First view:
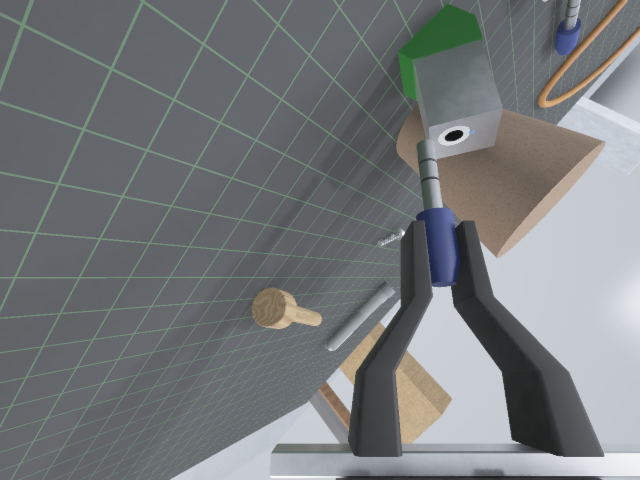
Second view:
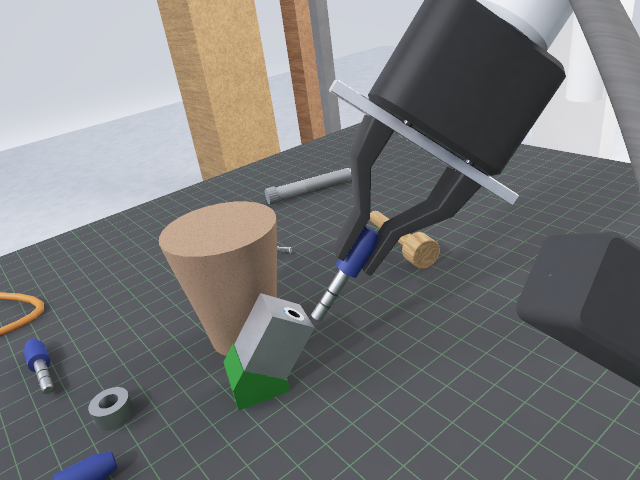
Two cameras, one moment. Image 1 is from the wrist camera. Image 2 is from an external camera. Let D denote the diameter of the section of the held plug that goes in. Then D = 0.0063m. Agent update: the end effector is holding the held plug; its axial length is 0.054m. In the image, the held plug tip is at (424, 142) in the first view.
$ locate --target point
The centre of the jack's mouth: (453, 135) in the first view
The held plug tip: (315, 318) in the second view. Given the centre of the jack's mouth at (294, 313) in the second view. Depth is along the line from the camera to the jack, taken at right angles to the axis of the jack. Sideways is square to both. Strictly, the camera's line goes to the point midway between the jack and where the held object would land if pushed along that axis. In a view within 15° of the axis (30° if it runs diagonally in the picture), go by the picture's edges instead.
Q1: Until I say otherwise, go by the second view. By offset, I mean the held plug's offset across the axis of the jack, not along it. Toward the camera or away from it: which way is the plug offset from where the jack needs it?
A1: Away

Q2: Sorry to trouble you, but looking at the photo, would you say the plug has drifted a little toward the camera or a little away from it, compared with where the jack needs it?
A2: away

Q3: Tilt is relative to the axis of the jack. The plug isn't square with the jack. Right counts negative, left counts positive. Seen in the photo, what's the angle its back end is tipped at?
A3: -4°
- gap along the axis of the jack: 2 mm

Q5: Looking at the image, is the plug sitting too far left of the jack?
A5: No
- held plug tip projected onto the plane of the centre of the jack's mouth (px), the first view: (423, 138)
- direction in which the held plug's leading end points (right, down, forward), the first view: [0.00, -0.93, 0.36]
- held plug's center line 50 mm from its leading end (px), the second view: (367, 237)
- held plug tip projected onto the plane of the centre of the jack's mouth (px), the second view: (313, 322)
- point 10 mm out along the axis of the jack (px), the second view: (302, 297)
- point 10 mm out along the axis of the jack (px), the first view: (459, 158)

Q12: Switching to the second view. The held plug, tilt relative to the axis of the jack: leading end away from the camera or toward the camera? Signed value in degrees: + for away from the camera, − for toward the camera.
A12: -1

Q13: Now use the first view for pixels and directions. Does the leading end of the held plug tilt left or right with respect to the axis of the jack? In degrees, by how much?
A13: right, 4°

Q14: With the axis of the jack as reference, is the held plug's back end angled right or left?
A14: left
